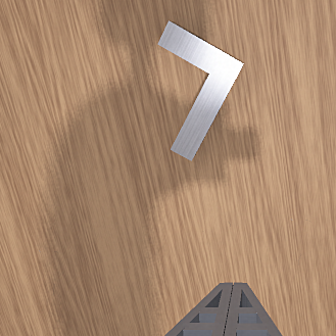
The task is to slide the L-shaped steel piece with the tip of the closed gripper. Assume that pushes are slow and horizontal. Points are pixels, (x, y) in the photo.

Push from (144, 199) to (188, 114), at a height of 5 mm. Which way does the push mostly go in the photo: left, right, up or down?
up

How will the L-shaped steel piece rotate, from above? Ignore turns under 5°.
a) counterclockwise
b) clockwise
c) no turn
c
